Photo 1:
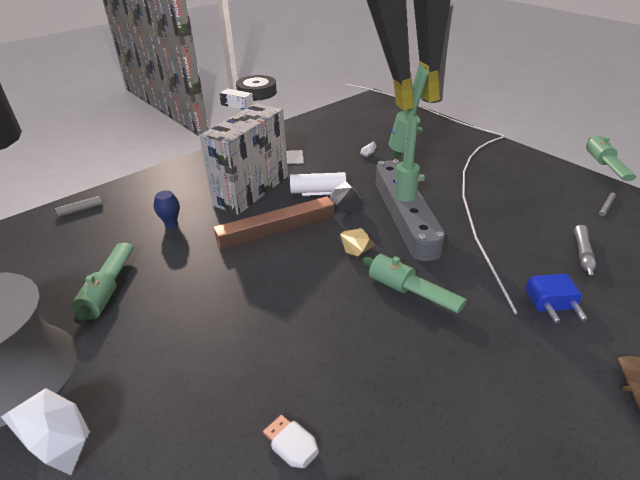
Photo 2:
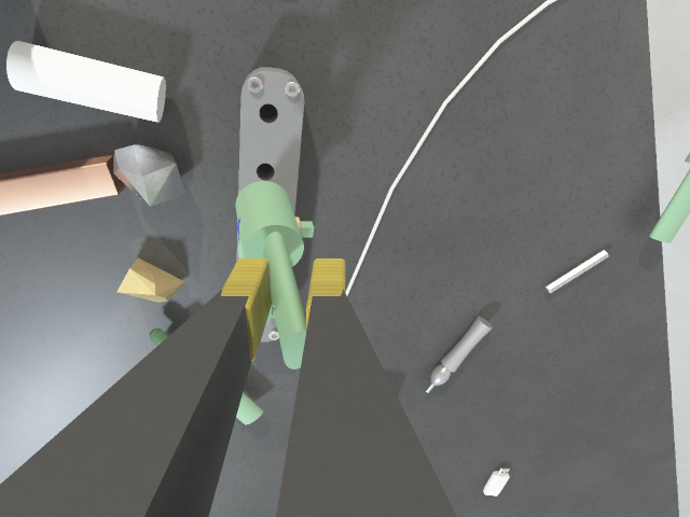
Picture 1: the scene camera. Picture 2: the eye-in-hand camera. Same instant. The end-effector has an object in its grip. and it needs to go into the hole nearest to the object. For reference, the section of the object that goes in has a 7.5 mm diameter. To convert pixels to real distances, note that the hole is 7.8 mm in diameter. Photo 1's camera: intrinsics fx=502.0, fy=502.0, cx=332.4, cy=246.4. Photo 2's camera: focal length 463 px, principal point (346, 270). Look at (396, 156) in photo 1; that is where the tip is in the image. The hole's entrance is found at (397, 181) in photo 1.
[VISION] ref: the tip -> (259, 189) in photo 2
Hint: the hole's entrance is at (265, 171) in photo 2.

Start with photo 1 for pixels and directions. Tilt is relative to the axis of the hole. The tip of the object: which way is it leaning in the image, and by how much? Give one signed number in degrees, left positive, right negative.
11°
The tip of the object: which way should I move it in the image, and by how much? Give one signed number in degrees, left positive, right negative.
-11°
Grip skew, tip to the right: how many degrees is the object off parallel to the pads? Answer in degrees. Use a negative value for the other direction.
-15
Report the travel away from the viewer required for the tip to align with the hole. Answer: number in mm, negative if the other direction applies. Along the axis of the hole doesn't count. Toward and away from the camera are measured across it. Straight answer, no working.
0
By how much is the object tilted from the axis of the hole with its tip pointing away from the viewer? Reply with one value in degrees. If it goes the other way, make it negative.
8
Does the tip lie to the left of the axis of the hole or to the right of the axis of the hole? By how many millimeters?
Left, 2 mm
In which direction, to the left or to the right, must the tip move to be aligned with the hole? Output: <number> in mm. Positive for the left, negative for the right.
-2
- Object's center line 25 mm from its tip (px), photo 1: (403, 132)
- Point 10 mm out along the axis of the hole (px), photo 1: (397, 171)
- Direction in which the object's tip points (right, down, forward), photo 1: [-0.16, 0.67, 0.72]
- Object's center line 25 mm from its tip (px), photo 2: (267, 224)
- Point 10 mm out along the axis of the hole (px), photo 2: (265, 178)
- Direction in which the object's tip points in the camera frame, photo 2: [-0.26, -0.63, 0.73]
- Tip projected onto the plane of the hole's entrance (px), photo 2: (259, 170)
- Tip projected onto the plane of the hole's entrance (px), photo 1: (394, 181)
